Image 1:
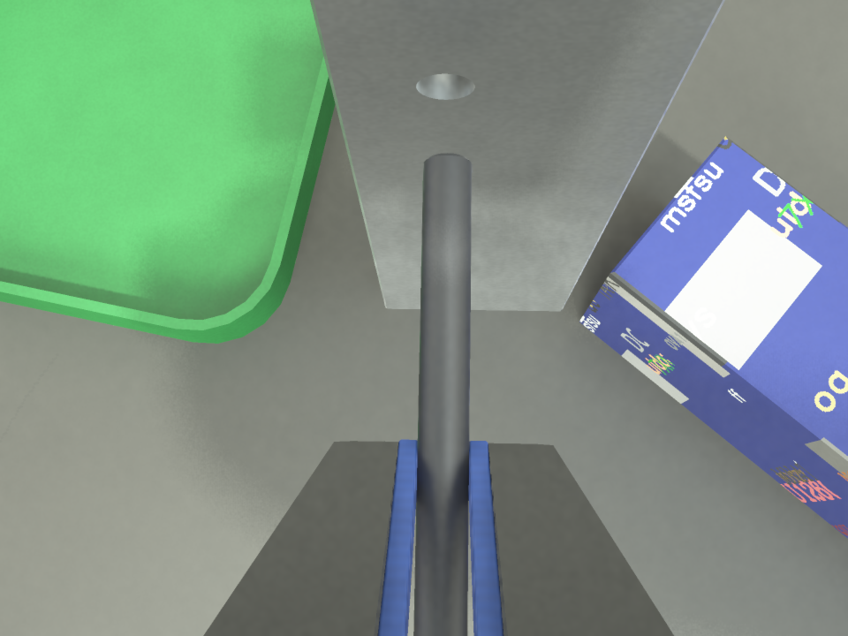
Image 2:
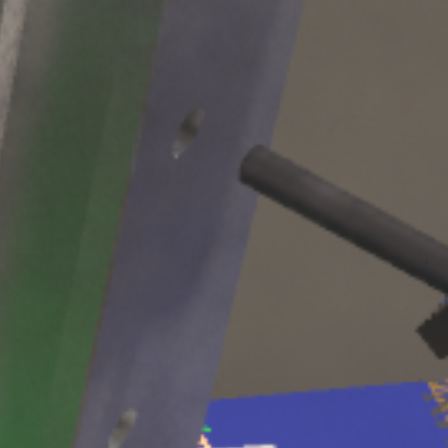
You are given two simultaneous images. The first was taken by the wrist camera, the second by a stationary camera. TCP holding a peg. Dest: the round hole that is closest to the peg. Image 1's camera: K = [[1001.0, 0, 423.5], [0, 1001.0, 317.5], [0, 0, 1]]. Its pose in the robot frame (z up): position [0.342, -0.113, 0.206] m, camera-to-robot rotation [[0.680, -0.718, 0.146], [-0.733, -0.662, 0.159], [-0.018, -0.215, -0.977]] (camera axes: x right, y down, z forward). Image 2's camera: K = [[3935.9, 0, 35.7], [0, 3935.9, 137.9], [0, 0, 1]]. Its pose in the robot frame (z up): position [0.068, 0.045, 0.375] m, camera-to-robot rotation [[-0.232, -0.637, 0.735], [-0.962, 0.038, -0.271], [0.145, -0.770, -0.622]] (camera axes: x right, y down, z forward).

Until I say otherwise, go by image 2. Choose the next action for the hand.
It's lined up and straight, so guide it straight in.

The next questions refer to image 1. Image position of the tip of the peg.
(447, 160)

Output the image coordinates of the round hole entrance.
(445, 87)

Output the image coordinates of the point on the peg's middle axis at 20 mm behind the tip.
(444, 368)

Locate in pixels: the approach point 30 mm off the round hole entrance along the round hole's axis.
(440, 395)

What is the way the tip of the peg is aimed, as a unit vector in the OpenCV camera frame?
[0.02, -0.98, 0.21]

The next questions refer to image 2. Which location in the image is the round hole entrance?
(187, 132)

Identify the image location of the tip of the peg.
(248, 162)

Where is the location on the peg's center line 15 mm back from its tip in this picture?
(367, 227)

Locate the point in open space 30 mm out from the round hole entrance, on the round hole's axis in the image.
(426, 261)

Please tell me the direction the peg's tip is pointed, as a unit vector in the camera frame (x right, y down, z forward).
[-0.81, -0.45, 0.37]

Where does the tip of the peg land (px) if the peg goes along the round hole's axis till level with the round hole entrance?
(189, 130)

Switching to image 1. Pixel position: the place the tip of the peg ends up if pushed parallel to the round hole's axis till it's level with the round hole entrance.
(448, 86)

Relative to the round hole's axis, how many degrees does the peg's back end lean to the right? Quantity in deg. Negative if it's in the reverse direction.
0.0
